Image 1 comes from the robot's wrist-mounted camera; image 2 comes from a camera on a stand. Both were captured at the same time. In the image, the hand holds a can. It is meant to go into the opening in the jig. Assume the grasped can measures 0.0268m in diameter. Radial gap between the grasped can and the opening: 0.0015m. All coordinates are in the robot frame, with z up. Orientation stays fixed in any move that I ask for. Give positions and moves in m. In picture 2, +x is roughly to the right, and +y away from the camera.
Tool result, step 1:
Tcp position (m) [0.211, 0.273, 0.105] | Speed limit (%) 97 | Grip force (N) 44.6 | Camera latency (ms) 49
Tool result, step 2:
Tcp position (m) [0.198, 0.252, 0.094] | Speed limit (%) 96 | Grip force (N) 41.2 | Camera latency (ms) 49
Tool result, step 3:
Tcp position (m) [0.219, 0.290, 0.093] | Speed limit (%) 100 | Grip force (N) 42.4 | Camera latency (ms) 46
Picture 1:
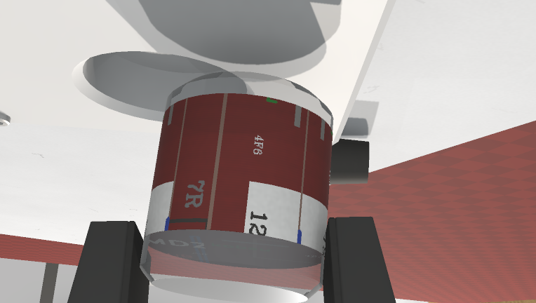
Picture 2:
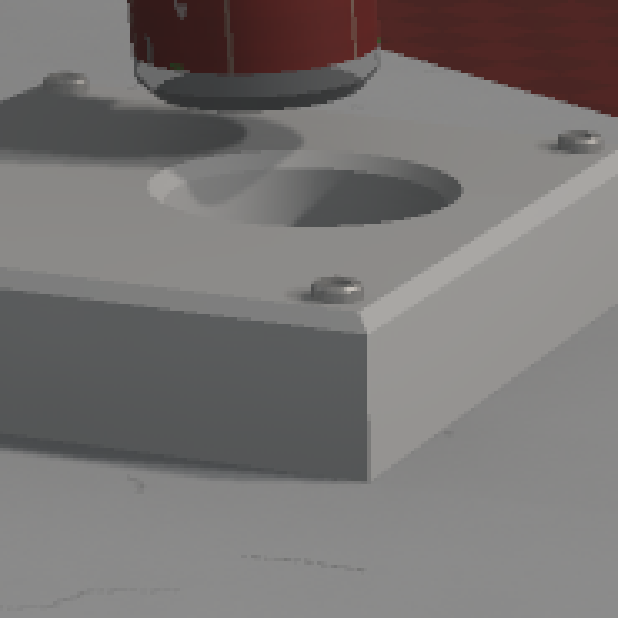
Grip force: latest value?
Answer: 42.4 N
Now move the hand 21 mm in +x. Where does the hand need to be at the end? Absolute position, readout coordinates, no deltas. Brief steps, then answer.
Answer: Now at [0.219, 0.290, 0.093]
Move by [0.021, 0.000, 0.000]
x: 0.219 + 0.021 = 0.240
y: 0.290 + 0.000 = 0.290
z: 0.093 + 0.000 = 0.093
So: [0.240, 0.290, 0.093]
